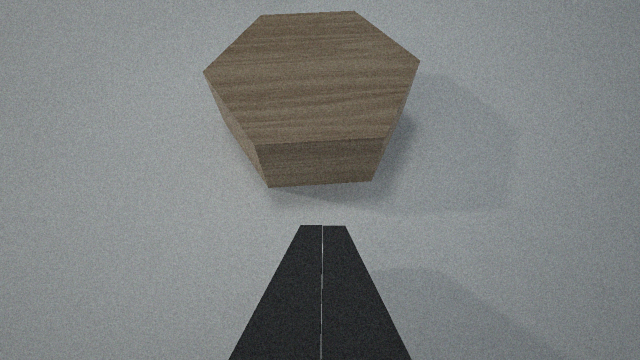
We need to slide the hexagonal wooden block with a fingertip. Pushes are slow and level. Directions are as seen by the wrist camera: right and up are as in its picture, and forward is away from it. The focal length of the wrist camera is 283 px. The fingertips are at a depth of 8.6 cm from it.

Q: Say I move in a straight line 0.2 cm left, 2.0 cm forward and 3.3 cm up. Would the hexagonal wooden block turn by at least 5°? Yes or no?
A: No

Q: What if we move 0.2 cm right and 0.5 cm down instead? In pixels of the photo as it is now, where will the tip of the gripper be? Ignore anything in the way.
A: (330, 256)

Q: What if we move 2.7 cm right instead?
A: (410, 238)

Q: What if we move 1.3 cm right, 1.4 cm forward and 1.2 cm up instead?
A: (358, 197)
